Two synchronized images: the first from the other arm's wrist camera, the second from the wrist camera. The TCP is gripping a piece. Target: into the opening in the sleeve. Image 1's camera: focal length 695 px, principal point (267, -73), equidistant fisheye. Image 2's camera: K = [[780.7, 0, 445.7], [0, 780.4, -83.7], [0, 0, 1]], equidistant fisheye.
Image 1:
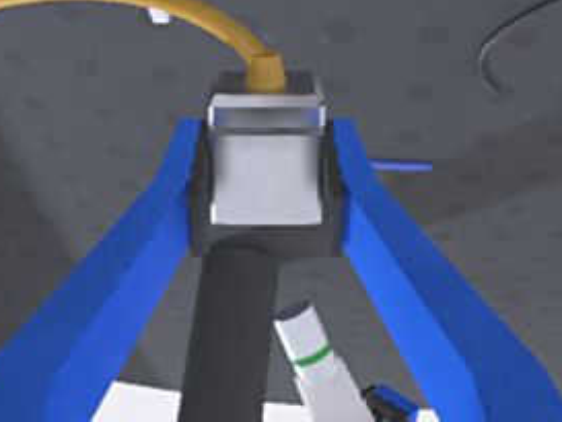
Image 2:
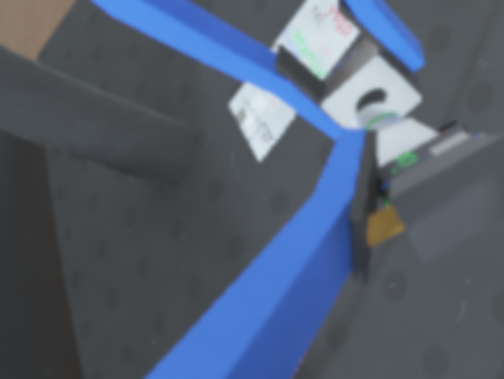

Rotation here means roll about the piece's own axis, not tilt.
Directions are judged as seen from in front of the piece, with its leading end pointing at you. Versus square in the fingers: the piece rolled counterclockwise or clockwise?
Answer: Clockwise
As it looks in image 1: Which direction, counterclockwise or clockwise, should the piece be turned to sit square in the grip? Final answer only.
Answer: Counterclockwise
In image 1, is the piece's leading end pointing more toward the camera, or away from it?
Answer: Toward
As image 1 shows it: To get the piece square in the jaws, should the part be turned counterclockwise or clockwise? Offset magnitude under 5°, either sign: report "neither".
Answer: Counterclockwise
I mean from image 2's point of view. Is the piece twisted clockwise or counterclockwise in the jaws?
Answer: Counterclockwise
